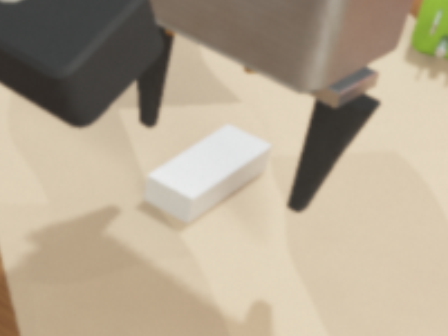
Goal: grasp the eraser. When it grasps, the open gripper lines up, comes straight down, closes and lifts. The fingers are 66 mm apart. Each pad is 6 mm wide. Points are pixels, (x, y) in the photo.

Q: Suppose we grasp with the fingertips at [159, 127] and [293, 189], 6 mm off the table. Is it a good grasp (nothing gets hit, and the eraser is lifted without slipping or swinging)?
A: Yes
